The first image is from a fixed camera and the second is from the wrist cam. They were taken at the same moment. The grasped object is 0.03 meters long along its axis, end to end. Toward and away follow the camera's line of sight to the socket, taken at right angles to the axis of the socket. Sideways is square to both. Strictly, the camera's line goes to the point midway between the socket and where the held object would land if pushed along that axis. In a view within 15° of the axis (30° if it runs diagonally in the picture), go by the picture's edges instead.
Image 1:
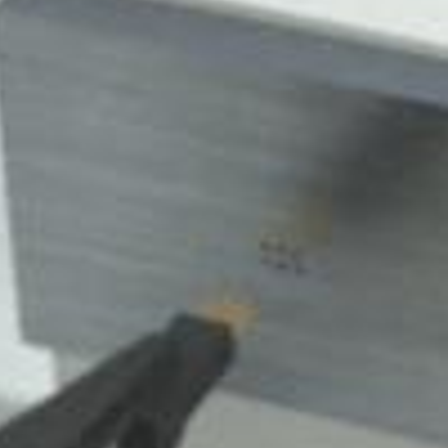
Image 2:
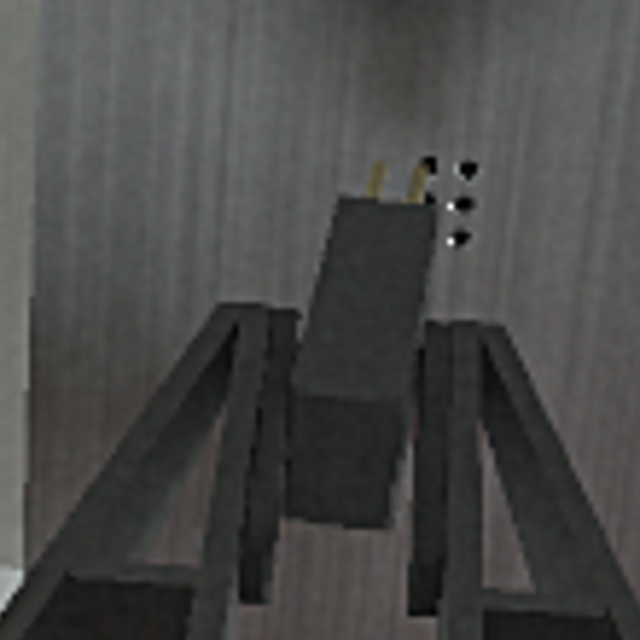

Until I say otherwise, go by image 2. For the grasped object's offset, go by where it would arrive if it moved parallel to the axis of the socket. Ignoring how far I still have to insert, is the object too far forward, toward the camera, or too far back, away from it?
It's too far forward.
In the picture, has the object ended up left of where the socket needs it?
Yes
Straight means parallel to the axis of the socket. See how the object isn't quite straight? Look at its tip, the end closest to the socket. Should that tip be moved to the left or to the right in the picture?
Left
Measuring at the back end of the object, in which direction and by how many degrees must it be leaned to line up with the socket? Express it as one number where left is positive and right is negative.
-4°
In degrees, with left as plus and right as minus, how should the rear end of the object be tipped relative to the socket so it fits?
-4°
